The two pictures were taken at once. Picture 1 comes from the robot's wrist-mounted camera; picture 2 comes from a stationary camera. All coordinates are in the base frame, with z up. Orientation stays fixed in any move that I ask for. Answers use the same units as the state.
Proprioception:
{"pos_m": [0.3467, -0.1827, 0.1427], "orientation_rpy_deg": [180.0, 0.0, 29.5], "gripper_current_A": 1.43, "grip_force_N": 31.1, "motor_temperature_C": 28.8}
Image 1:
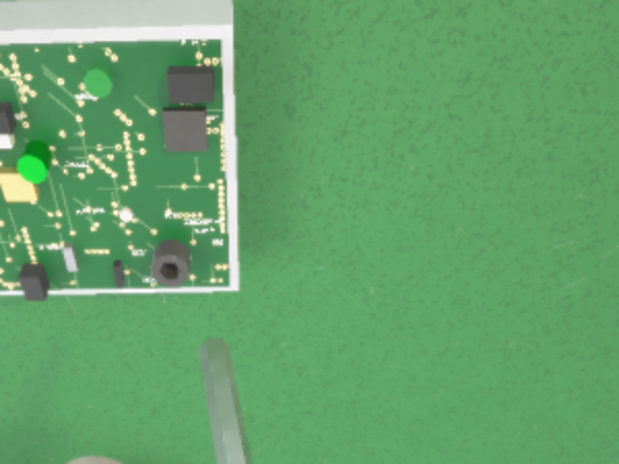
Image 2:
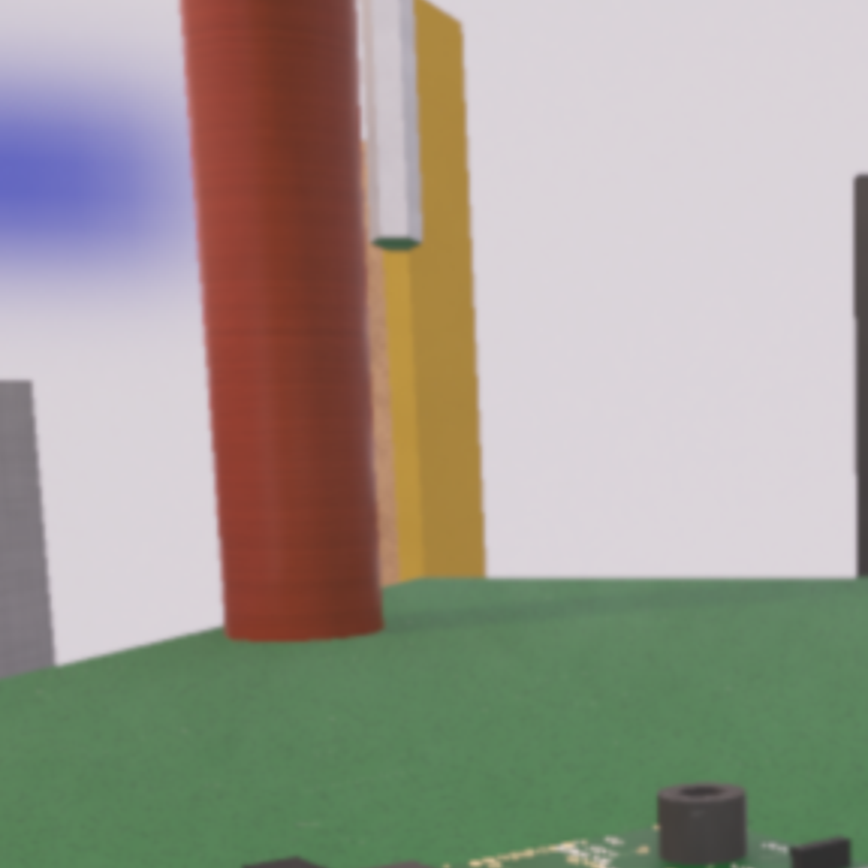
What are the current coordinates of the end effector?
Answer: [0.3467, -0.1827, 0.1427]
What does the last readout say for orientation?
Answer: [180.0, 0.0, 29.5]
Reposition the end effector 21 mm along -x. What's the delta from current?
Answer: [-0.0210, 0.0000, 0.0000]
